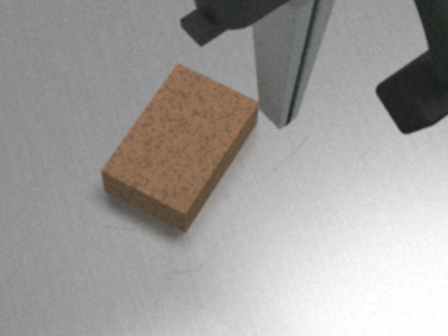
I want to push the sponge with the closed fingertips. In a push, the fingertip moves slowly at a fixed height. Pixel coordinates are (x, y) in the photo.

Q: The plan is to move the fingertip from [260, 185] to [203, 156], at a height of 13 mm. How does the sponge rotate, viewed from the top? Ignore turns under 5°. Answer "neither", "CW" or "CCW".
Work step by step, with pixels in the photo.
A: In the photo, it goes mostly left.
The center of mass is at [181, 146].
The push's line passes through the center of mass.
Pushing left, through the center of mass, slides it with almost no turn.
Answer: neither
